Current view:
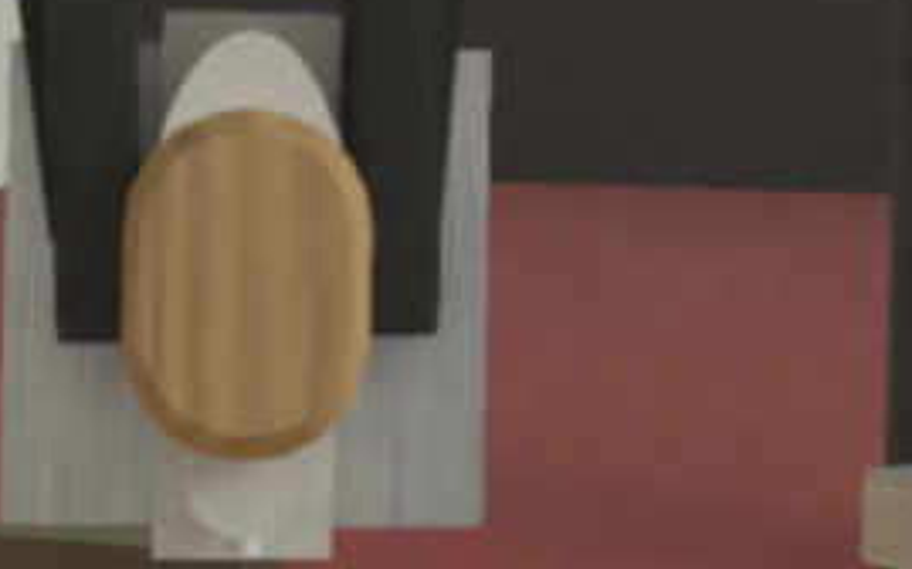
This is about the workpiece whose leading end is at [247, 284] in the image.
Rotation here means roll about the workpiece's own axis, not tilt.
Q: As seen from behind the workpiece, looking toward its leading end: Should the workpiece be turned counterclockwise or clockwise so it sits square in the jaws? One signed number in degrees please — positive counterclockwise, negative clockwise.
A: -2
